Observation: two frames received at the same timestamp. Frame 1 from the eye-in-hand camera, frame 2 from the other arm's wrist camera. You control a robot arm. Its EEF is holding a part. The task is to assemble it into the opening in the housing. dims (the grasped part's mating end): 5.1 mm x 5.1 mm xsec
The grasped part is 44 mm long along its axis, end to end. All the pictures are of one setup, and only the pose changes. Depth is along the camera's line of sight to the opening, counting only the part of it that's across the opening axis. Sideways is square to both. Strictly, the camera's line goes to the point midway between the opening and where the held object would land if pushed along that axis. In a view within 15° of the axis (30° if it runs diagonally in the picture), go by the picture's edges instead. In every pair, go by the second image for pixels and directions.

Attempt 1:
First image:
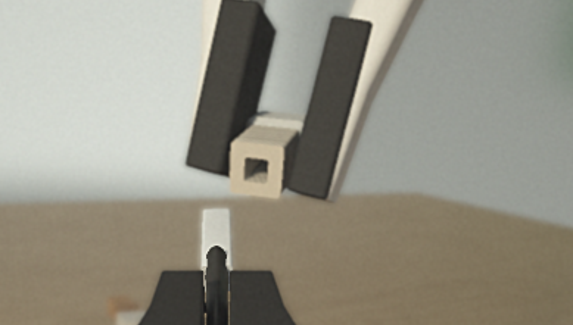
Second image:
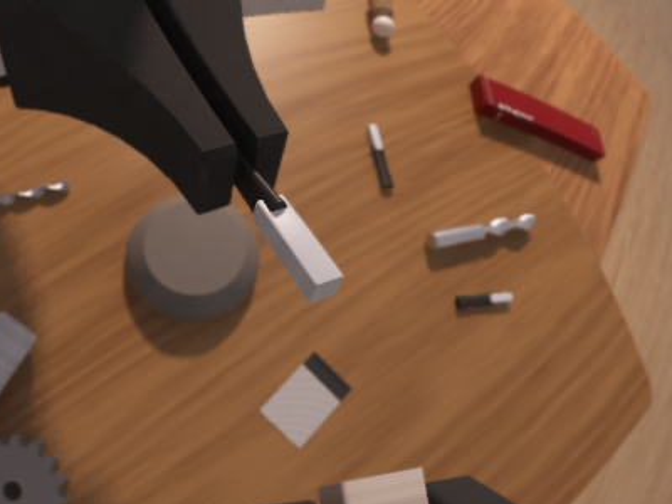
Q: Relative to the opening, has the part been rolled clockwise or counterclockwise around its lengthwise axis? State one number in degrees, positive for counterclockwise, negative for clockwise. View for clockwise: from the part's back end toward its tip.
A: 1
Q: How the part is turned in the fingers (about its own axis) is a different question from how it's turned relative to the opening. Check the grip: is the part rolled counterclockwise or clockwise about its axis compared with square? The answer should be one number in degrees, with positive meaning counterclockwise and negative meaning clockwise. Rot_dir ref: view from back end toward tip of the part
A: 1
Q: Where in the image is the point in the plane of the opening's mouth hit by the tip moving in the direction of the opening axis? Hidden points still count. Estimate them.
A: [364, 478]
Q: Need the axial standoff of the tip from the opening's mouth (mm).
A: 28.1 mm

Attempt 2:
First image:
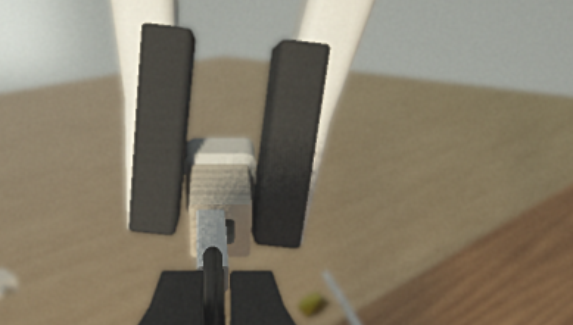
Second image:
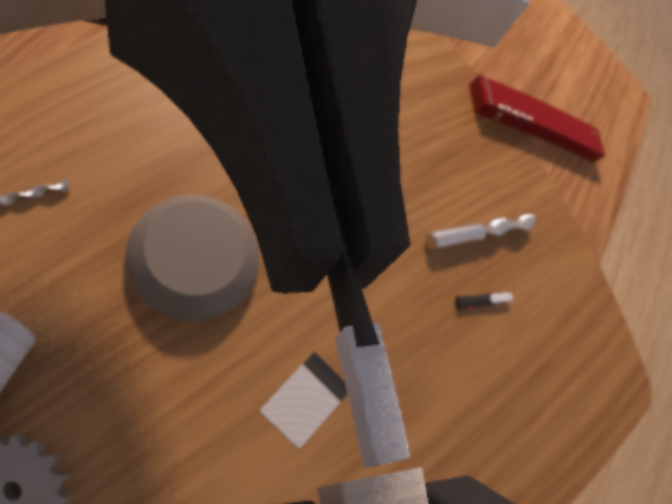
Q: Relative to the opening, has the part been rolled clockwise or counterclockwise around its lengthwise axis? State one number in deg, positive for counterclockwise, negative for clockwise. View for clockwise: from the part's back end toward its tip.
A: 0
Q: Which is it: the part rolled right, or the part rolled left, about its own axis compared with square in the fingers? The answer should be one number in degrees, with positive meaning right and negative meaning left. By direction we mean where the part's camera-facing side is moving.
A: 0
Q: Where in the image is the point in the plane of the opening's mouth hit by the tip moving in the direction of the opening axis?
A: [388, 473]
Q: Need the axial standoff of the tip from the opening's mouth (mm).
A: 1.4 mm

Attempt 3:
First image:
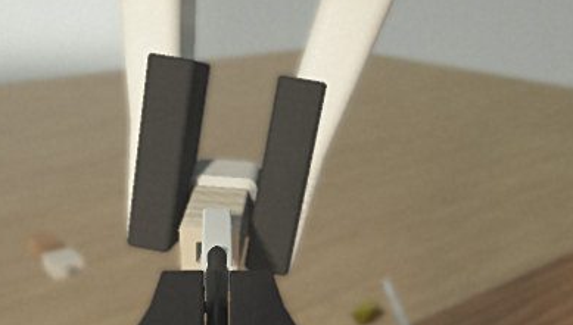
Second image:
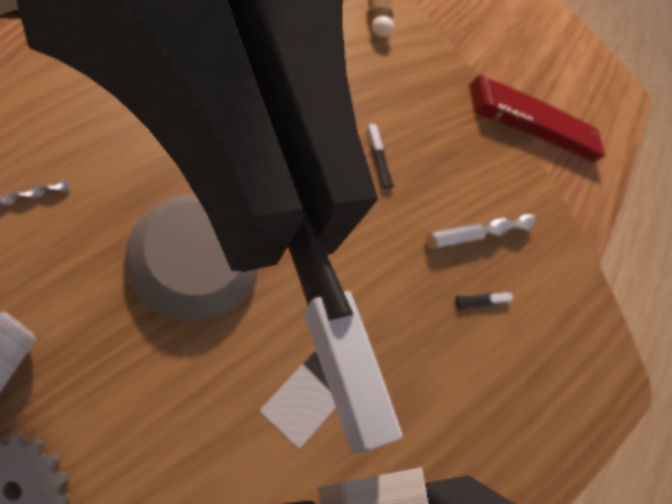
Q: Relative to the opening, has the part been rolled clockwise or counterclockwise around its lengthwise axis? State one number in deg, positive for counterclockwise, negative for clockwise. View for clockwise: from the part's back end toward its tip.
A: 0
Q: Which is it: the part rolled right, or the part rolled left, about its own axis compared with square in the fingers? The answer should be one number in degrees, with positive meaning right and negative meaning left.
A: 0
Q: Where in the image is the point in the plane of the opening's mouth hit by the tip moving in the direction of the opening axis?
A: [382, 474]
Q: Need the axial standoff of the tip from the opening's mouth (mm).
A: 3.2 mm

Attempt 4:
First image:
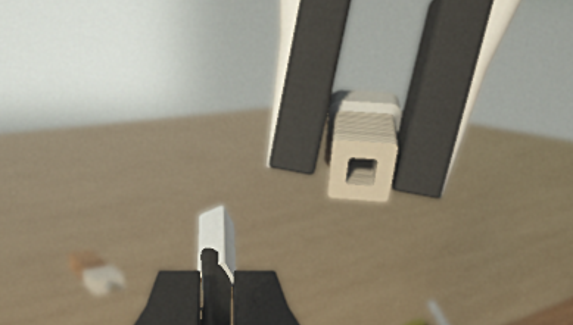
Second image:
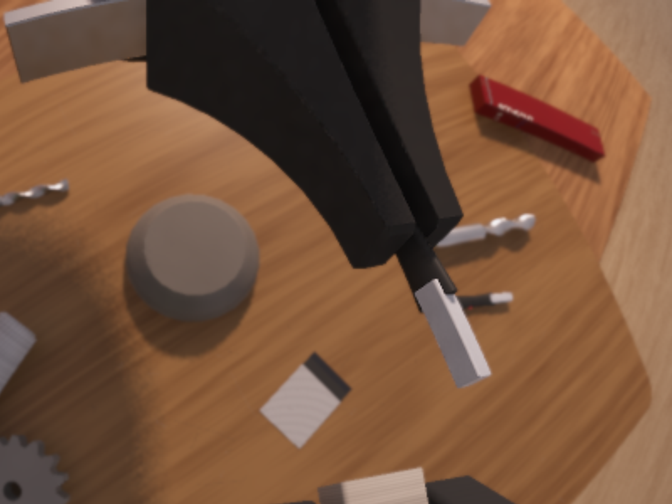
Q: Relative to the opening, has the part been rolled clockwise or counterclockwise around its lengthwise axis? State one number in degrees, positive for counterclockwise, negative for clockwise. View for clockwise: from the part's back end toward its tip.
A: 26
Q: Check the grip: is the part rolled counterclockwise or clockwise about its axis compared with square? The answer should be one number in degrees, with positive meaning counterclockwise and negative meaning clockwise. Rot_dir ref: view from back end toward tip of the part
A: 26
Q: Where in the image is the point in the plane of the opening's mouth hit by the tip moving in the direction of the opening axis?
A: [490, 453]
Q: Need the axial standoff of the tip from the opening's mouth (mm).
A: 12.4 mm
